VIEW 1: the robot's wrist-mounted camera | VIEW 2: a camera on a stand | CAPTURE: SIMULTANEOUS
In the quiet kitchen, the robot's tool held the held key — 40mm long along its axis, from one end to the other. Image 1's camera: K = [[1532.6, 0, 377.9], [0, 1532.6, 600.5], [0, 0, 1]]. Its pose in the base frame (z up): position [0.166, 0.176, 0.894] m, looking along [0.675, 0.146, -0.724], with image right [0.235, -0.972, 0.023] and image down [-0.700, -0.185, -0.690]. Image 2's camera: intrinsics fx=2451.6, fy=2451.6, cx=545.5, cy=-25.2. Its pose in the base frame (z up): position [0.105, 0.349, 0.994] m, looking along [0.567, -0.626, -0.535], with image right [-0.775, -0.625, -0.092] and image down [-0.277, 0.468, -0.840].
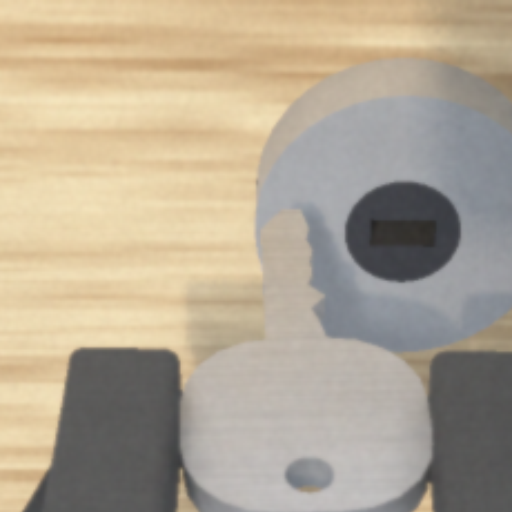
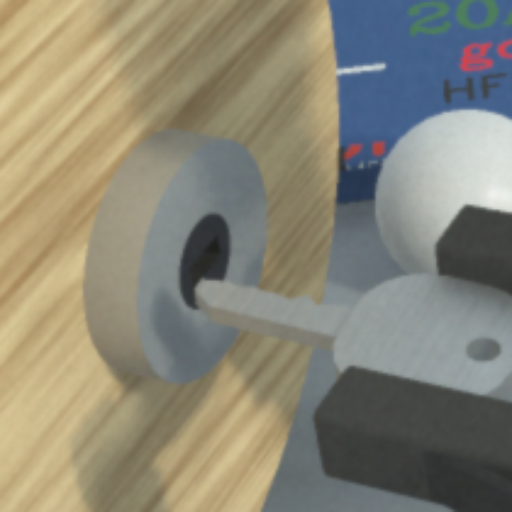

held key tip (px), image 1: (291, 219)
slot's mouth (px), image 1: (402, 233)
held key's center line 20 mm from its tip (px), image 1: (300, 358)
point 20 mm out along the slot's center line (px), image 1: (412, 352)
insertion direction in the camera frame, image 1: [-0.03, -0.72, 0.69]
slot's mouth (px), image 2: (205, 261)
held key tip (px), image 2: (199, 292)
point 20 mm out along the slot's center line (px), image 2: (348, 292)
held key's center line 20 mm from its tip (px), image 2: (355, 329)
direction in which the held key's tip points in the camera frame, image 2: [-0.94, -0.18, 0.30]
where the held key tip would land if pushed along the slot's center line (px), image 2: (148, 280)
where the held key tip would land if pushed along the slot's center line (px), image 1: (291, 181)

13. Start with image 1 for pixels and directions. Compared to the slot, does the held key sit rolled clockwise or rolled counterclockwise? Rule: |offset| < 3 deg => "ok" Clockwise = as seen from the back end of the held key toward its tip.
ok

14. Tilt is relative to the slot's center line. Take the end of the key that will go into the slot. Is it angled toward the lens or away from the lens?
Toward the lens

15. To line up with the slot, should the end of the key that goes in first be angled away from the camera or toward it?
away

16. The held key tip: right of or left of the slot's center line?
left

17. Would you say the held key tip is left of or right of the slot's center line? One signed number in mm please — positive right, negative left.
-11.1

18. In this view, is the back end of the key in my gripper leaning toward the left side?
No

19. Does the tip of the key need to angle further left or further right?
Further right

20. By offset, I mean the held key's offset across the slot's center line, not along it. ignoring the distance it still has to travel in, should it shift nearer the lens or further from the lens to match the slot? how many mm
further from the lens, 6.3 mm

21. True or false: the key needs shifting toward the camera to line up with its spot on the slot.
False

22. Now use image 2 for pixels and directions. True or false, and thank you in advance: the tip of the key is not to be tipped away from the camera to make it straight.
False

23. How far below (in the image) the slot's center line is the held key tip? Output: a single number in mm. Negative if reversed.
3.7

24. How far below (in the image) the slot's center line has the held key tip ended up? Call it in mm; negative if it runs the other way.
3.7
